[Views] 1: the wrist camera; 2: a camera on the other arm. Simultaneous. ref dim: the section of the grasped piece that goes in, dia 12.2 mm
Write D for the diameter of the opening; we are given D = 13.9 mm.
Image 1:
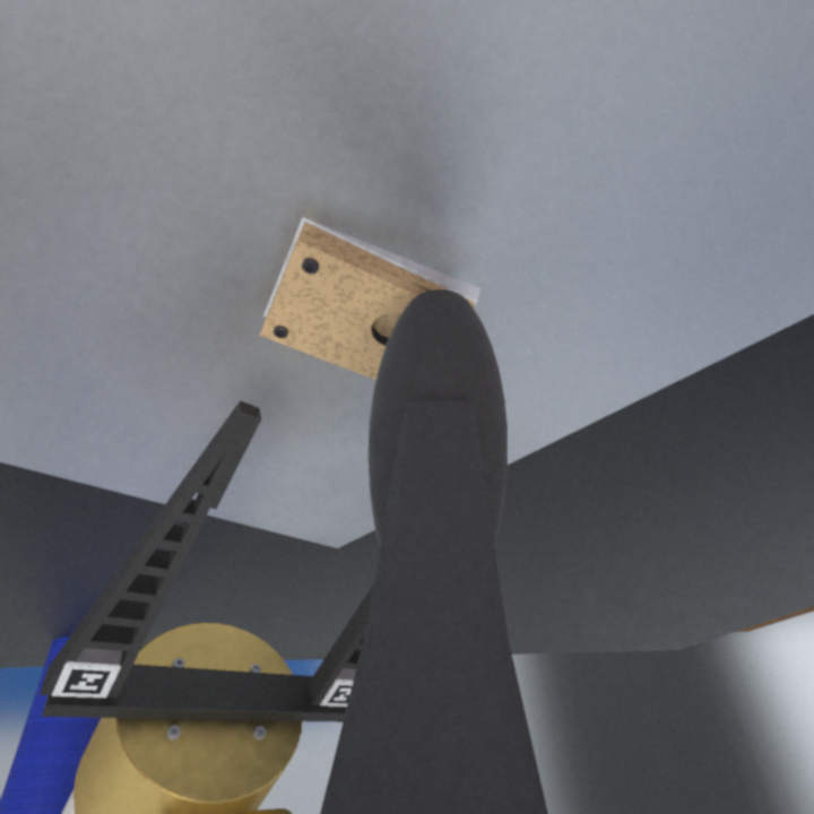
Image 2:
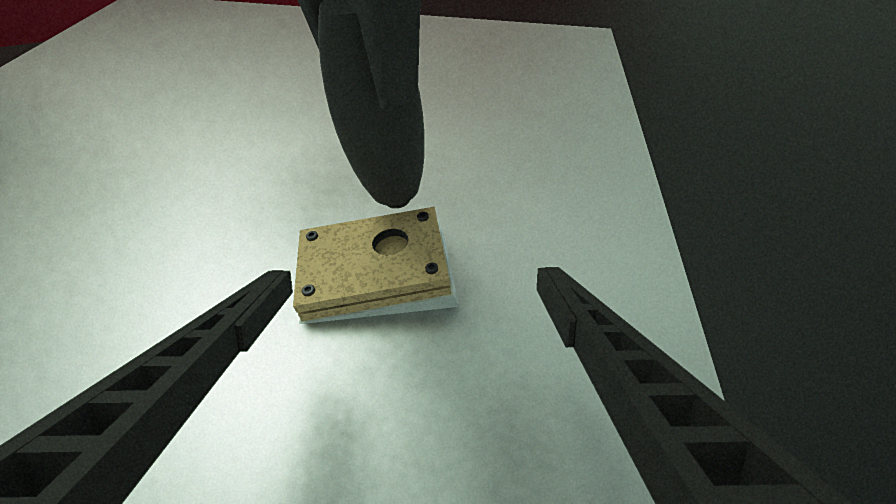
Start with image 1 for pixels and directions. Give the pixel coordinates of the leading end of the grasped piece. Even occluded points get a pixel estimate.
(439, 304)
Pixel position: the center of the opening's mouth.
(393, 331)
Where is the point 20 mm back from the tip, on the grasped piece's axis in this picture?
(438, 354)
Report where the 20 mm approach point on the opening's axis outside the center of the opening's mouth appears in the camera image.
(389, 378)
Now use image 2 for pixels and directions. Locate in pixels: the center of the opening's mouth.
(390, 241)
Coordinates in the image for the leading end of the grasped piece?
(397, 199)
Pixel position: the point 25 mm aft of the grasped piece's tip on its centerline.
(385, 149)
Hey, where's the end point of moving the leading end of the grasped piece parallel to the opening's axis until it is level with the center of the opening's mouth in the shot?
(399, 207)
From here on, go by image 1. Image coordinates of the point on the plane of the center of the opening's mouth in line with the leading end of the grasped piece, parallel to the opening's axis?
(439, 295)
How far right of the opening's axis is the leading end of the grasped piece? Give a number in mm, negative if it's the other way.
13.0
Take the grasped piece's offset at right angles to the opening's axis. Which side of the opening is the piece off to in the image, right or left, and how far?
Right, 13.0 mm
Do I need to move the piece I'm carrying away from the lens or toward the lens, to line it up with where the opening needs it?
I need to move it away from the lens.
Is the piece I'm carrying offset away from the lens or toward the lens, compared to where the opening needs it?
It's offset toward the lens.
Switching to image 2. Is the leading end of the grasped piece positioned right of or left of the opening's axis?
right
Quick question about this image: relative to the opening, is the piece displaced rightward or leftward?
It's displaced rightward.
